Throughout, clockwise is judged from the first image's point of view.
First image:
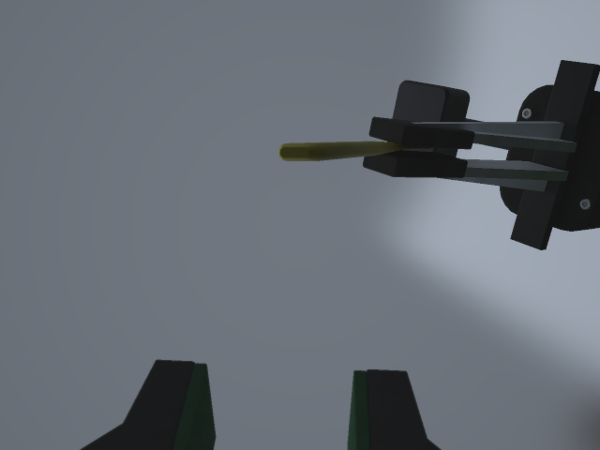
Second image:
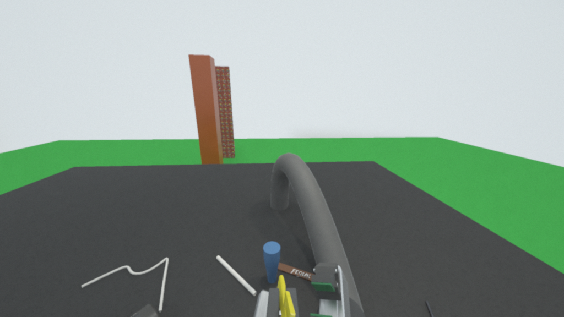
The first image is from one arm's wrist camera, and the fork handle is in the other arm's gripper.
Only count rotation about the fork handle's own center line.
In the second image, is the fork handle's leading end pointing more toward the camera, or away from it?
Away
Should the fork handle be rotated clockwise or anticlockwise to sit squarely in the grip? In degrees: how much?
12.7° clockwise
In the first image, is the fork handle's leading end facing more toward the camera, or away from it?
Toward
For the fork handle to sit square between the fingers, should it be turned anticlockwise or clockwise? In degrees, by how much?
12.7° clockwise
